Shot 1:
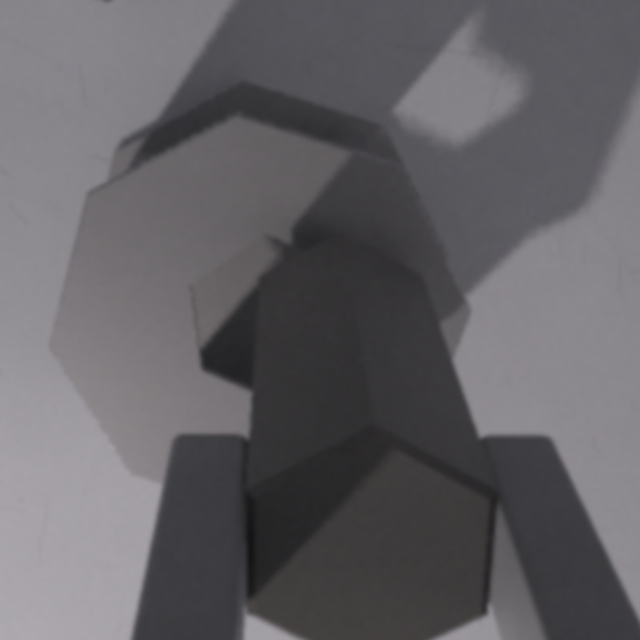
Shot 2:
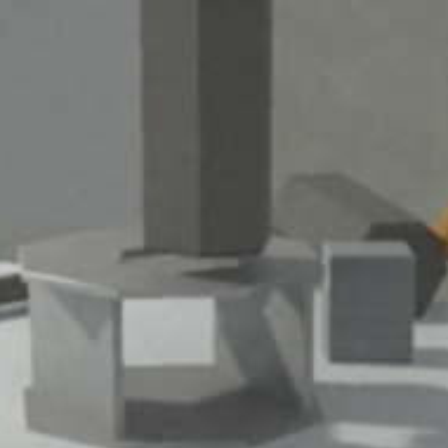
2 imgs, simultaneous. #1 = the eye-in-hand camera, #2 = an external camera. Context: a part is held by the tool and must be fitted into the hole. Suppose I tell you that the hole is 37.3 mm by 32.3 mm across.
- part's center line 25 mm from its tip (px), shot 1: (345, 363)
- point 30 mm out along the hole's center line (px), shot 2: (179, 147)
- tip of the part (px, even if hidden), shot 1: (340, 318)

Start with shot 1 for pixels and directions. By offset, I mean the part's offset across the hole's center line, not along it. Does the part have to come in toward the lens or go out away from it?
out

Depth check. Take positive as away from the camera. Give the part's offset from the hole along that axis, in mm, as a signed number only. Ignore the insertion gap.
-2.0
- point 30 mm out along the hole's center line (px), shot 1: (272, 375)

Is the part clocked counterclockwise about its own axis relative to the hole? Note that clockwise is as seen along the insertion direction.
no

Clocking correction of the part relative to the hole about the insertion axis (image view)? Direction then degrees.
CCW 5.4 deg
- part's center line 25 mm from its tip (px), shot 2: (207, 152)
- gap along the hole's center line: 5.7 mm

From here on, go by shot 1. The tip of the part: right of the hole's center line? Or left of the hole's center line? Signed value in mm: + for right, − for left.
13.4
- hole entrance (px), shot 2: (179, 258)
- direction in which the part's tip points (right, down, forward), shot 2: [-0.02, 0.94, 0.34]
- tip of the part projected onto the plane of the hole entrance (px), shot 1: (339, 309)
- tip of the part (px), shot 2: (208, 245)
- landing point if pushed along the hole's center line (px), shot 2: (208, 266)
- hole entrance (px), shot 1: (274, 321)

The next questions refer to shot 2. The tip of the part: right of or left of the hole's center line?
right

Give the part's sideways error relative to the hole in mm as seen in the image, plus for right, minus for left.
+7.6 mm
